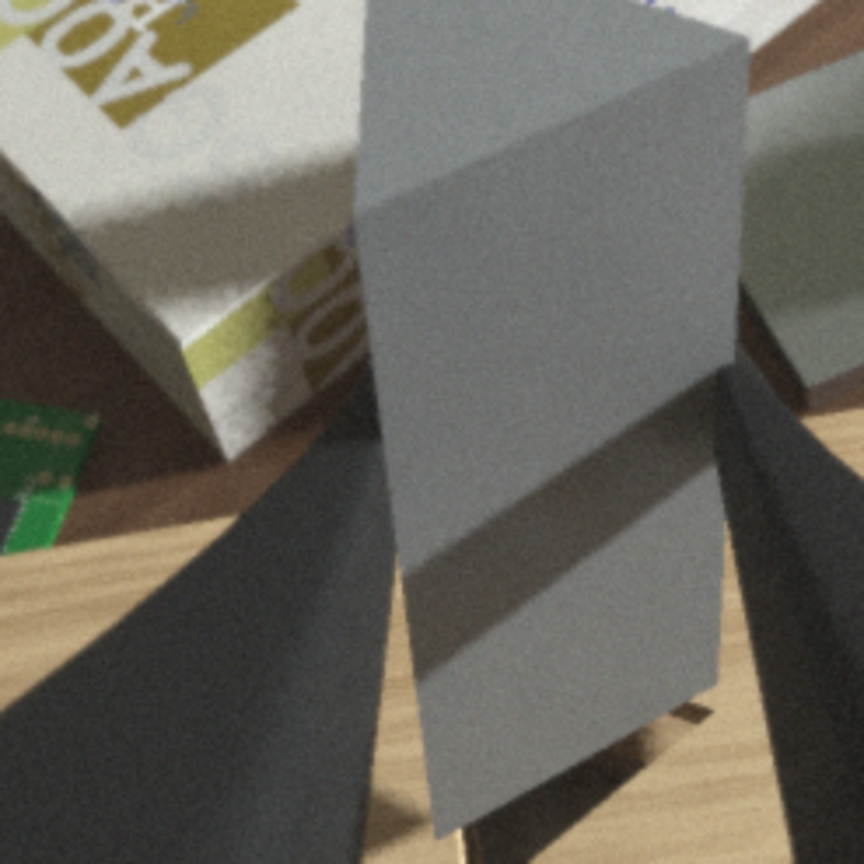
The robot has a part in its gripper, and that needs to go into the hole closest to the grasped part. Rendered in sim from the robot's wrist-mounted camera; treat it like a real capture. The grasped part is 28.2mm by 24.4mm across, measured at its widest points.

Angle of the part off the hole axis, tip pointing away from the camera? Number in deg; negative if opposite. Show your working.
Tip at (530, 687)
50 mm back along its center line: (507, 316)
If it were straight, that would be at (451, 381)
The difference has a component of 52.2 px further from the camera
At about 11.89 px/mm, that's 52.2 / 11.89 = 4.4 mm
Its upper end leans asin(4.4 / 50) = 5° that way, so its tip points nearer to the camera
Final answer: -5

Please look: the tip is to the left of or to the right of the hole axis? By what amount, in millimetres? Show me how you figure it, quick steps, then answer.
Tip at (530, 687), hole at (536, 740)
Gap along the axis ≈ 13.2 mm
Pushed straight in, it lands at (545, 748)
Its miss has a component of 7.0 px to the right
Scale that way ≈ 10.83 px/mm
Offset = 7.0 / 10.83 = 0.6 mm
Final answer: 0.6 mm right

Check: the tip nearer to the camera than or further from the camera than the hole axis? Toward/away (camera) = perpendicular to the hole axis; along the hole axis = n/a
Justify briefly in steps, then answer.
Tip at (530, 687), hole at (536, 740)
Gap along the axis ≈ 13.2 mm
Pushed straight in, it lands at (545, 748)
Its miss has a component of 10.4 px nearer to the camera
Scale that way ≈ 10.51 px/mm
Offset = 10.4 / 10.51 = 1.0 mm
Final answer: nearer

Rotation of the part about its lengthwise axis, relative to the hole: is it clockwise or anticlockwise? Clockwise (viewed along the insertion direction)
clockwise

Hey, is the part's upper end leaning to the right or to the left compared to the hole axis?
right

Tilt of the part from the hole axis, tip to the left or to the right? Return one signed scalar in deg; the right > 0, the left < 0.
-6
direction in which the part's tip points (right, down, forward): [0.08, 0.74, 0.67]
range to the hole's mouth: 20.6 cm
